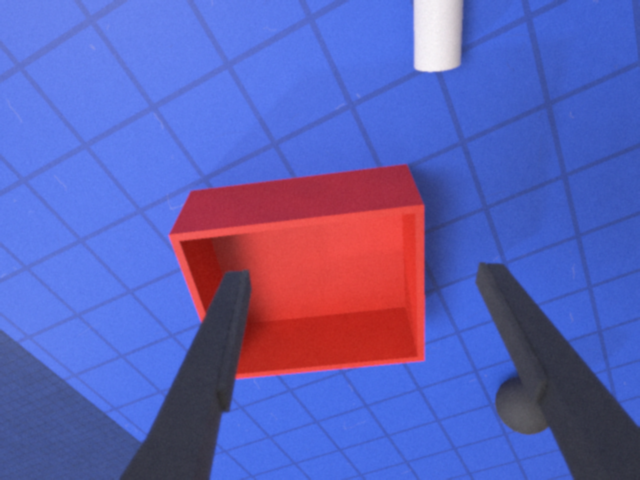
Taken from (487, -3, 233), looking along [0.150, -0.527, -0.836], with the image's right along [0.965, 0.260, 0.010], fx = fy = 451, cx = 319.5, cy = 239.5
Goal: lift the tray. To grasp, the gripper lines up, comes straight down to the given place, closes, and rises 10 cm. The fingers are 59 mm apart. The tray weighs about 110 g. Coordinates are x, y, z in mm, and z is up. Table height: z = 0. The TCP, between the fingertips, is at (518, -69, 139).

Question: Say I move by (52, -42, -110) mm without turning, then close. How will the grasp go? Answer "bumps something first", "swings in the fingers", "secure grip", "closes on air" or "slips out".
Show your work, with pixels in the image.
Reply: Open fingertips: (357, 231) and (468, 228)
Their height above the table: 30 mm
Way in: clear.
The fingers overlap it by 17 mm from their tips.
Width at the pads: 4 mm
Once gripped, the pads press on it head-on.
Weight: about 110 g
Center of mass: (310, 270), 66 mm horizontally from the middle of where it's gripped
The pads can hold that.
Answer: secure grip
